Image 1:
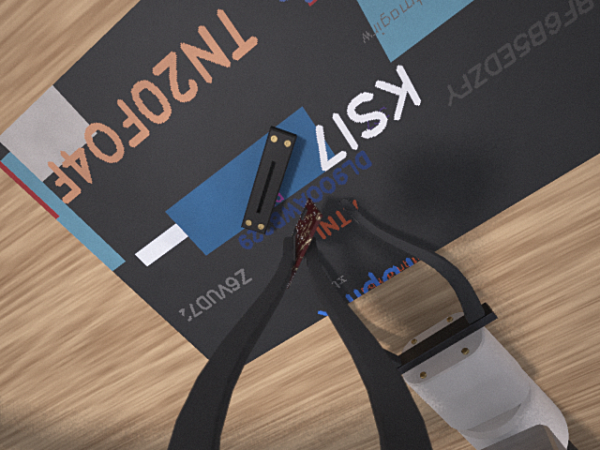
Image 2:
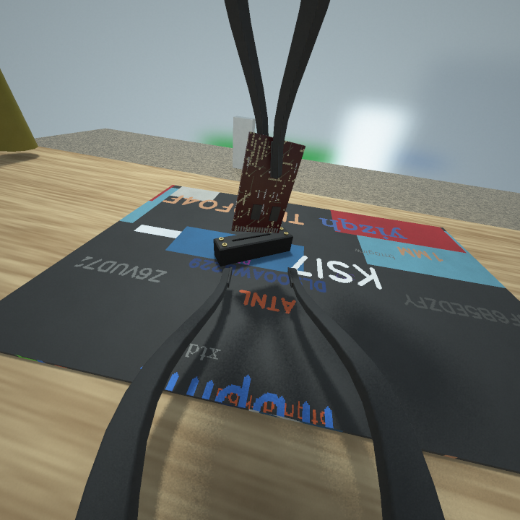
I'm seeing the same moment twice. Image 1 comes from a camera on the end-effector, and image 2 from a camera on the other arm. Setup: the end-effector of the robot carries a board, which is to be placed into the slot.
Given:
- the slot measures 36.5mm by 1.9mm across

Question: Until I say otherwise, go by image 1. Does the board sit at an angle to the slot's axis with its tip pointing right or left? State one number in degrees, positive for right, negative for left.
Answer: 0
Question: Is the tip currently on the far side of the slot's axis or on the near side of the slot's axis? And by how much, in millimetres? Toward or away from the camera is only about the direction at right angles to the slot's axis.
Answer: 15 mm to the far side
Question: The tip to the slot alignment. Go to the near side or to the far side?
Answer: near side
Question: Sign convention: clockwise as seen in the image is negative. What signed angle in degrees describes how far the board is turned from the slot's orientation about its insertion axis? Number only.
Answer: -6
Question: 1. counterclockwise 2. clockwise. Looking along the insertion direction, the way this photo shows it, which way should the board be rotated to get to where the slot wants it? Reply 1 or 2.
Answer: 1
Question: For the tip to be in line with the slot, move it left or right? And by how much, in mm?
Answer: 22 mm left
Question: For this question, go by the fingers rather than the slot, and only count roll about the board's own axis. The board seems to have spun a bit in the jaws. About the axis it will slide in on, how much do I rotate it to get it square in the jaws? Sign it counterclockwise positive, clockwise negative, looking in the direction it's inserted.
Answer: 24°
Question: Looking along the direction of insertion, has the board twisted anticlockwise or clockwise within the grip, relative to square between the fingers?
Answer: clockwise
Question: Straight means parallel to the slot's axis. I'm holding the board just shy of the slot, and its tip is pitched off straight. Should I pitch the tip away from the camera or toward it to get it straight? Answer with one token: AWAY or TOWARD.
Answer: TOWARD
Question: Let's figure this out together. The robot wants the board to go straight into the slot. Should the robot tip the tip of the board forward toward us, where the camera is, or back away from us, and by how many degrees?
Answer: Forward toward us, 10 degrees.
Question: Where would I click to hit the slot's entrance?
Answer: (265, 188)
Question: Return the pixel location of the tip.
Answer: (297, 224)
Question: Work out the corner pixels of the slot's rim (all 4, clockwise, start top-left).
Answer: (272, 161), (275, 162), (259, 213), (256, 212)
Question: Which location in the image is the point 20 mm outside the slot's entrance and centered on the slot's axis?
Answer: (263, 196)
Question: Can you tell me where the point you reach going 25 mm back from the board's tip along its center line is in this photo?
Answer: (299, 234)
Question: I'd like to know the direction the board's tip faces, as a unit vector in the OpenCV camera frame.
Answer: [-0.05, -0.20, 0.98]
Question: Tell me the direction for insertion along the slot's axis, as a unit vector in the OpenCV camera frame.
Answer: [-0.02, -0.36, 0.93]
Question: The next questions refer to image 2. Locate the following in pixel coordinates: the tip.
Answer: (255, 231)
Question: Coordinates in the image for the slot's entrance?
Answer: (252, 237)
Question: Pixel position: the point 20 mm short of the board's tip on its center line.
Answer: (262, 205)
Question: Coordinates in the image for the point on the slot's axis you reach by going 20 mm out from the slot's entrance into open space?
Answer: (253, 216)
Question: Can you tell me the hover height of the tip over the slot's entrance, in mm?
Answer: 22
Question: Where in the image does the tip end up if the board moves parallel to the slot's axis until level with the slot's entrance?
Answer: (253, 255)
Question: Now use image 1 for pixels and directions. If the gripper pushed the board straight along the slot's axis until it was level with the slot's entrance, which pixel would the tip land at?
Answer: (296, 213)
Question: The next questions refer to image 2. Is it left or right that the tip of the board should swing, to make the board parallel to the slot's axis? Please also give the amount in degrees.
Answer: 8° right
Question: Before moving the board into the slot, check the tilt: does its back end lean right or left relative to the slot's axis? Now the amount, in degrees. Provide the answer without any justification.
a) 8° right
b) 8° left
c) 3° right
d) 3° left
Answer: a
